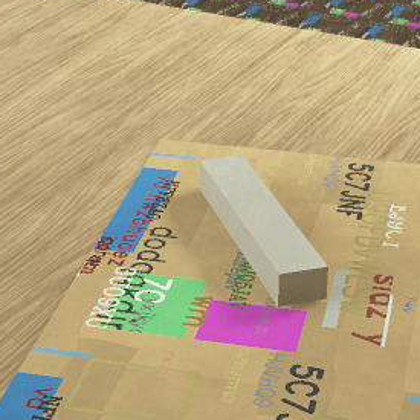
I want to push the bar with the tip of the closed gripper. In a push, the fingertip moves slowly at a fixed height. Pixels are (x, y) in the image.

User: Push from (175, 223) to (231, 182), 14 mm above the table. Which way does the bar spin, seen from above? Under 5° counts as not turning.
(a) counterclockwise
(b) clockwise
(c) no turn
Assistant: b
